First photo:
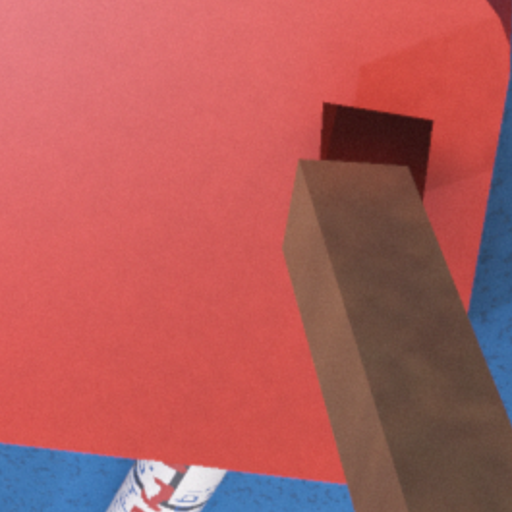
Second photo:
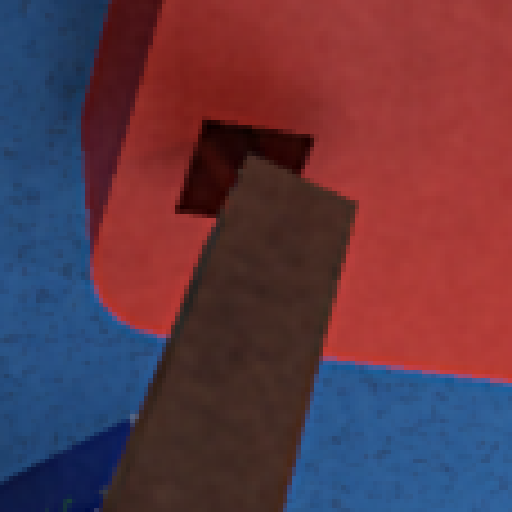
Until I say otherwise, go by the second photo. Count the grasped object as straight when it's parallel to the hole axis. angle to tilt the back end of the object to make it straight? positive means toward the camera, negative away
-9.1°
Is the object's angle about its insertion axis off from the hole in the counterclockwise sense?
No.
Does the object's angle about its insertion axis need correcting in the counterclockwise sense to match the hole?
Yes.
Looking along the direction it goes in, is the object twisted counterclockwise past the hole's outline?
No.
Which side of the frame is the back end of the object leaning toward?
Left
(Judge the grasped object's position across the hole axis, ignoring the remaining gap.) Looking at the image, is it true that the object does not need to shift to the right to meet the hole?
Yes
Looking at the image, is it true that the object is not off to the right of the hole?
No
